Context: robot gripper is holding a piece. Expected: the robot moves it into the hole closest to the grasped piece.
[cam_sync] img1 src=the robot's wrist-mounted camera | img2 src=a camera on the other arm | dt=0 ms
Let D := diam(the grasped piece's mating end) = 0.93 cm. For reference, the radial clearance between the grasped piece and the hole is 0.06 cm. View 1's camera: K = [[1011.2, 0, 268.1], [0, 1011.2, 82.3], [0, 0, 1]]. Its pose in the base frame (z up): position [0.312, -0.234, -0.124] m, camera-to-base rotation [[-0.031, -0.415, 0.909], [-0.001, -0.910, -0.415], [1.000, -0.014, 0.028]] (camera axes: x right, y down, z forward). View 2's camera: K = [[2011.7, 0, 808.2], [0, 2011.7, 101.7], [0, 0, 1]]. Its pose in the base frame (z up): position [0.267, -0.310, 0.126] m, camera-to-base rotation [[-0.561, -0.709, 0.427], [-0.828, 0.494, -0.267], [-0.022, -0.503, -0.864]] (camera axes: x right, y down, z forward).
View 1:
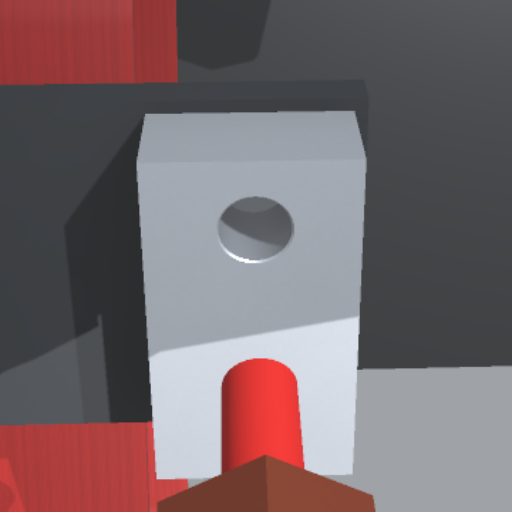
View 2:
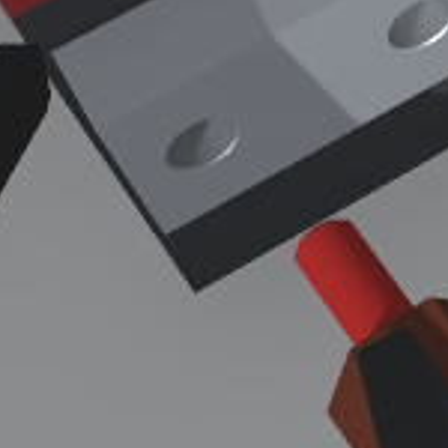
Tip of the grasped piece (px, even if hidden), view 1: (259, 382)
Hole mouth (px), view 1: (255, 230)
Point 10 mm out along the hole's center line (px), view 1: (256, 271)
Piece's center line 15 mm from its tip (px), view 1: (263, 482)
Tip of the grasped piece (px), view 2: (322, 239)
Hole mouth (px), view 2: (202, 144)
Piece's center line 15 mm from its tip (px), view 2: (378, 317)
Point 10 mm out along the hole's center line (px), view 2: (233, 195)
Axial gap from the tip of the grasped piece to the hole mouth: 23.2 mm
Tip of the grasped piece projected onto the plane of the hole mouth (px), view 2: (247, 119)
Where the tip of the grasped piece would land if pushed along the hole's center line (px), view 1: (255, 272)
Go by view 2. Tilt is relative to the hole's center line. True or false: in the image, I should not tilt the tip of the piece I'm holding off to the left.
True
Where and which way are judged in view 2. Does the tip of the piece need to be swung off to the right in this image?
Yes.
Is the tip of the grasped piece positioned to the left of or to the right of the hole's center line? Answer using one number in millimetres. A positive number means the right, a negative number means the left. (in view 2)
7.1
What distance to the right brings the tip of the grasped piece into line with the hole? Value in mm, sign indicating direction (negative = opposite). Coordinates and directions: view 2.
-7.1
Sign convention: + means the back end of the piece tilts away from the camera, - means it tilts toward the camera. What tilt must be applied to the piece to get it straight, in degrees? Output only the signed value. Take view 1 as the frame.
-3.4
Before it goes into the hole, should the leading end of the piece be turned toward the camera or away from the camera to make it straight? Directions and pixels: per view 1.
away
